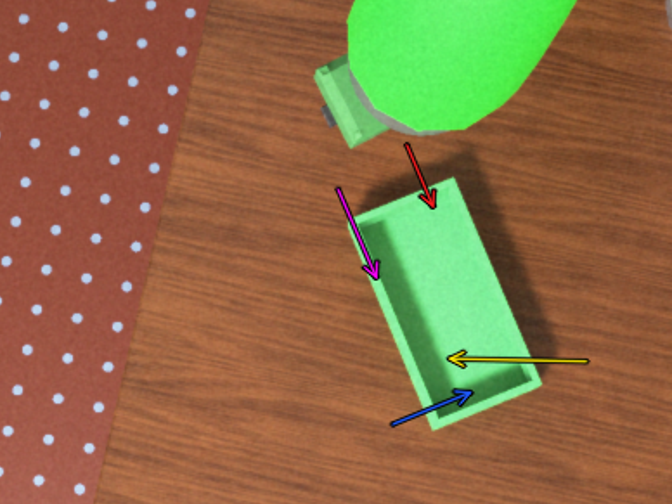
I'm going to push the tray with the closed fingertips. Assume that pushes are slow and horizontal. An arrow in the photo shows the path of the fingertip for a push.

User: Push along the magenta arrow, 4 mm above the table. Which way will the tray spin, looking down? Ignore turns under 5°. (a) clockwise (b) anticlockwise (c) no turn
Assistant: b
